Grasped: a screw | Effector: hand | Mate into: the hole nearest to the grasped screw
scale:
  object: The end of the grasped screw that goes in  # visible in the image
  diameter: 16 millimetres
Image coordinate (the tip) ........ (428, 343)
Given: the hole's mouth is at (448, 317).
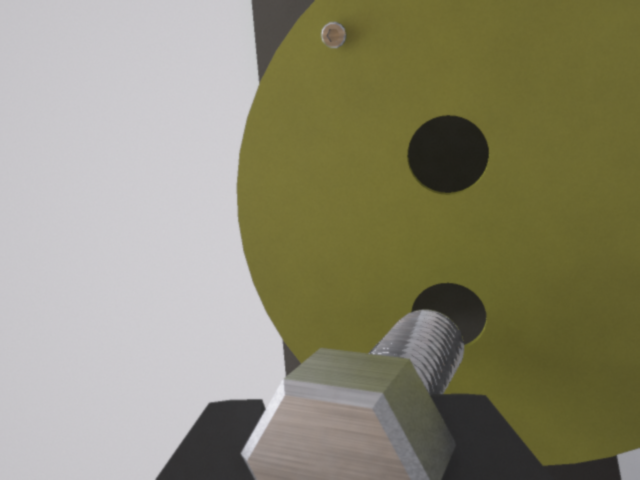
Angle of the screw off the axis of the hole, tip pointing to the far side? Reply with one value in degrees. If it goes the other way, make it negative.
8

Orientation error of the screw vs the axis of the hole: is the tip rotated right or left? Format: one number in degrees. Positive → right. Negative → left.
10

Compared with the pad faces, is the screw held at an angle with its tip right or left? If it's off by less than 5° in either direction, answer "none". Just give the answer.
Right

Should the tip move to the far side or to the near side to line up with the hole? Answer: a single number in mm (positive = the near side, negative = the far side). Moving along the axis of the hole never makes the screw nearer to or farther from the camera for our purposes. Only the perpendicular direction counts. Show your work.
Tip at (428, 343), hole at (448, 317)
Gap along the axis ≈ 8.6 mm
Pushed straight in, it lands at (431, 325)
Its miss has a component of 11.1 px to the far side
Scale that way ≈ 3.98 px/mm
Offset = 11.1 / 3.98 = 2.8 mm
Answer: 2.8

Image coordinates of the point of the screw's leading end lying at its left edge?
(396, 336)

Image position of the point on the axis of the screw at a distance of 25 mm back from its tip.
(397, 385)

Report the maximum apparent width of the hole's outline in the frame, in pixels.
76

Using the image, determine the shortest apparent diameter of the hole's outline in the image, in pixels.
67

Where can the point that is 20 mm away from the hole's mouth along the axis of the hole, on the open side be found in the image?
(443, 360)

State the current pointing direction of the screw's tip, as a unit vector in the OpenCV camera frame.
[0.38, -0.17, 0.91]

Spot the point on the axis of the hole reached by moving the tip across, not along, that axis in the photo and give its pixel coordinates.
(446, 334)
